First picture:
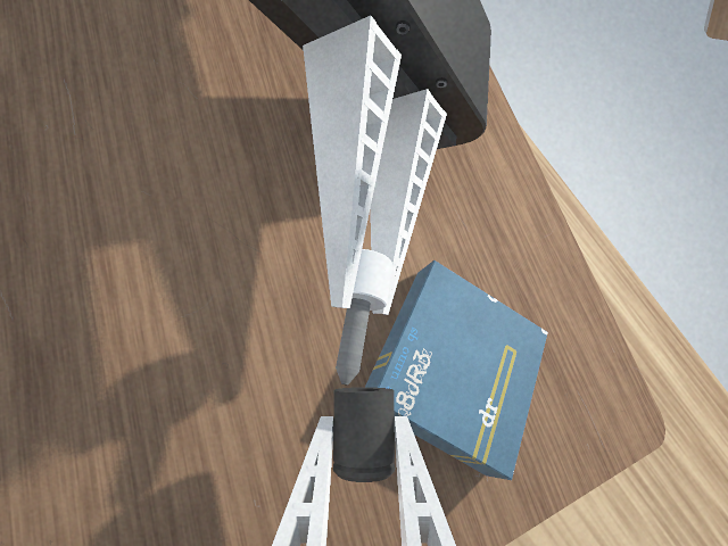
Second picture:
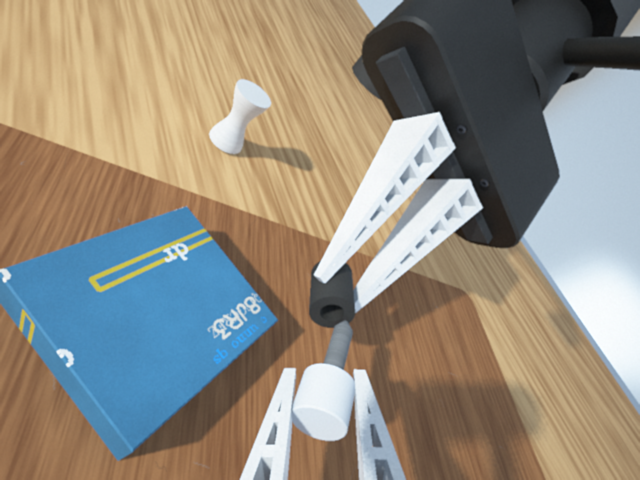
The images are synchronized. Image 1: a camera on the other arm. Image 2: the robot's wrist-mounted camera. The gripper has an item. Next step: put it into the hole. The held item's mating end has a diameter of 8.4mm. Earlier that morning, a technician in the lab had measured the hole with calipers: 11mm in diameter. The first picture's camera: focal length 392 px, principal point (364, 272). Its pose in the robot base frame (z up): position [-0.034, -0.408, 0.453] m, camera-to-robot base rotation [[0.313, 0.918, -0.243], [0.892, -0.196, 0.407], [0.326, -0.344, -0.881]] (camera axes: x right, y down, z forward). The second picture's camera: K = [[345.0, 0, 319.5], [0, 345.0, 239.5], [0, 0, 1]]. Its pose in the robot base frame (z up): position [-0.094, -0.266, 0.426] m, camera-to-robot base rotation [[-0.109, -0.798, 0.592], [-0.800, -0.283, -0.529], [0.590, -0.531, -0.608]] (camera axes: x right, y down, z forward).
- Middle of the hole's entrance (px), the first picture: (364, 389)
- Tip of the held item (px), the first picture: (344, 384)
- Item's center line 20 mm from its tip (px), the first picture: (354, 327)
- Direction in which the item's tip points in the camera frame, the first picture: [-0.16, 0.91, -0.37]
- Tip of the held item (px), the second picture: (345, 322)
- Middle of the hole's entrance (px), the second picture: (332, 312)
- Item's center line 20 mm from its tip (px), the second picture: (335, 359)
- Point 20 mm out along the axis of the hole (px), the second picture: (332, 351)
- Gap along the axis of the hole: 2.0 mm
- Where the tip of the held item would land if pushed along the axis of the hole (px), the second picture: (345, 318)
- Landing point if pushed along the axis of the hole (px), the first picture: (344, 390)
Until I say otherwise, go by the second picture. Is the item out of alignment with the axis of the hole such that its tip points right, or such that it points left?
Right
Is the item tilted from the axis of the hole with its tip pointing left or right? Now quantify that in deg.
14 degrees right
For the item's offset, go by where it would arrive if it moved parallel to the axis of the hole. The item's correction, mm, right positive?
-5.9 mm
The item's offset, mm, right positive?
5.9 mm
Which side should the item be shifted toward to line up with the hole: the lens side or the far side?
the lens side
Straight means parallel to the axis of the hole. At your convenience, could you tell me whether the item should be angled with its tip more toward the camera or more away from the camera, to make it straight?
Toward
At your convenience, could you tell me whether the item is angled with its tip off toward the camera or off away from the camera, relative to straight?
Away
